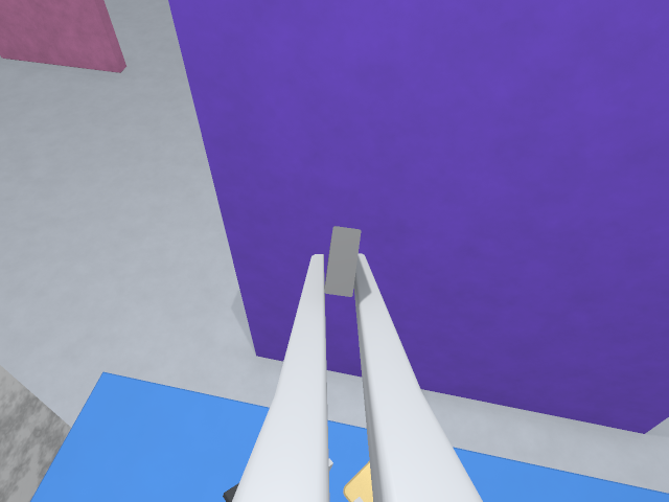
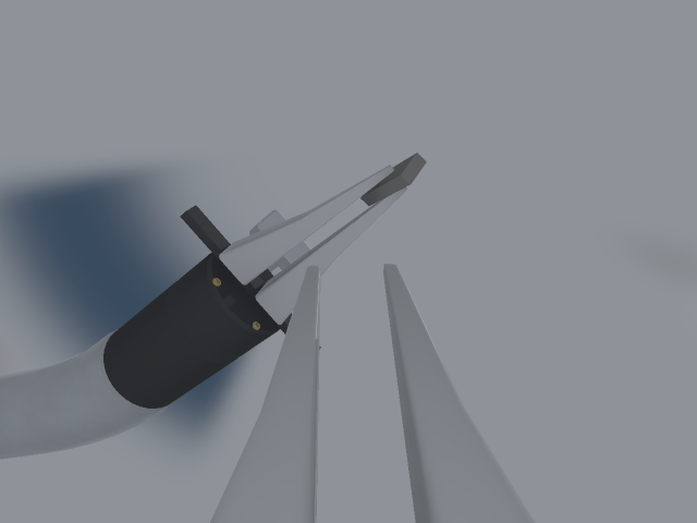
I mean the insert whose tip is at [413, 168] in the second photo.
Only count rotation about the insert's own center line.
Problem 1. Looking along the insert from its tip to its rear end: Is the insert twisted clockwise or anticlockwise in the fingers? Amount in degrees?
anticlockwise, 8.9°
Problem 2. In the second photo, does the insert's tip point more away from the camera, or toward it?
toward
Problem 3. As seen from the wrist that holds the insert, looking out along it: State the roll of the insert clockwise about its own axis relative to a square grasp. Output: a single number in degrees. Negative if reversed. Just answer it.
8.9
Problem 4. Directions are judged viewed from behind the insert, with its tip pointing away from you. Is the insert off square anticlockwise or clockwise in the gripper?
clockwise
